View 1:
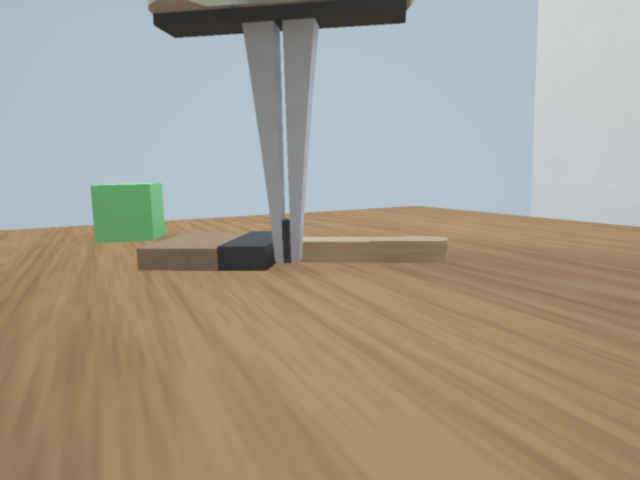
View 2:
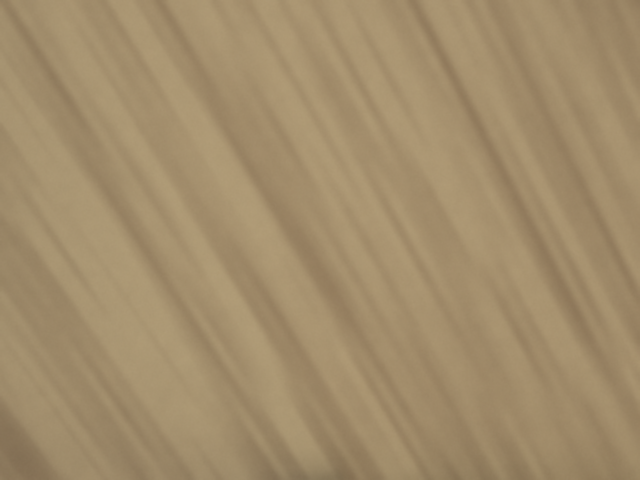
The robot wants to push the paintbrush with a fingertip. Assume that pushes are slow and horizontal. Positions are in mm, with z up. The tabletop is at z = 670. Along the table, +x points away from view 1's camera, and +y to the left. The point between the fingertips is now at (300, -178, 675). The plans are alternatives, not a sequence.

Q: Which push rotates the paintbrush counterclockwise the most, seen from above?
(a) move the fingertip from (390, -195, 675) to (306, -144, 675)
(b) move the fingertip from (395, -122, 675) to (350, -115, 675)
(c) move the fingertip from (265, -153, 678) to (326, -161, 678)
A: (b)

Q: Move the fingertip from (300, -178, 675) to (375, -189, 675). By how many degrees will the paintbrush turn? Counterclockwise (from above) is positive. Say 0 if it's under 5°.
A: 39

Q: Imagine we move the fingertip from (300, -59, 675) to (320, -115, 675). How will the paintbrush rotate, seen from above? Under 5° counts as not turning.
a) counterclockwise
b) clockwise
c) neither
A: c

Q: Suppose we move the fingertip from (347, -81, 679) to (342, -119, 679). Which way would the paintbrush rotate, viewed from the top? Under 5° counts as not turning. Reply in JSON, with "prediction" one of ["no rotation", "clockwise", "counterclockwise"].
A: {"prediction": "no rotation"}

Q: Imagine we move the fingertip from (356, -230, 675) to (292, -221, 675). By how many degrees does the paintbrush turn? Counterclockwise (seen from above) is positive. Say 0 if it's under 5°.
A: -28

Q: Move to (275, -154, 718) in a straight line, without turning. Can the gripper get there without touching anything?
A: Yes

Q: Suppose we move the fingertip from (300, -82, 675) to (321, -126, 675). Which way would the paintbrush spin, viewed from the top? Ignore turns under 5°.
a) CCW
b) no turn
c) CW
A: c

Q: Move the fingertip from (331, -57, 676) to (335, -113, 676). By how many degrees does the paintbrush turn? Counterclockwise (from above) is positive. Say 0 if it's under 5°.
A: 0

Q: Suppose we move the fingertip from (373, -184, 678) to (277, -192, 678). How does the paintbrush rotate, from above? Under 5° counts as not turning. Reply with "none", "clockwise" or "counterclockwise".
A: clockwise
